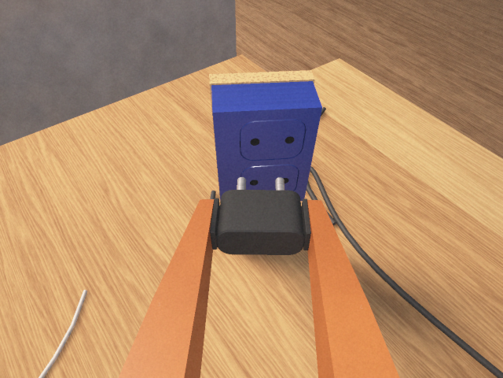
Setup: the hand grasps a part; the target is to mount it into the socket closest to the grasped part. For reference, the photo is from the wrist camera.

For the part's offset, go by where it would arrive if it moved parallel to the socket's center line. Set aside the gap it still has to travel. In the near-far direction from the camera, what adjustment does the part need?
Move it nearer the camera.
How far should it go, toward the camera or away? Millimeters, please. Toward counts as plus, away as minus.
+1 mm
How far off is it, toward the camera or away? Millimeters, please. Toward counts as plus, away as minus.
-1 mm
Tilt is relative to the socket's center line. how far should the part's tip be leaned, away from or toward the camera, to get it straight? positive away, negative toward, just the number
-6°
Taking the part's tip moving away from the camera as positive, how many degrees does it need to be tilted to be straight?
-6°
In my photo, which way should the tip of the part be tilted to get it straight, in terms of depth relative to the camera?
Toward the camera
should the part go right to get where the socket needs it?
yes
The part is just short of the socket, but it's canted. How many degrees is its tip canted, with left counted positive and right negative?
-6°
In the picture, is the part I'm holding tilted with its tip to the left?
No
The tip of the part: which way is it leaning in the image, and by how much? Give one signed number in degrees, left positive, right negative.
-6°
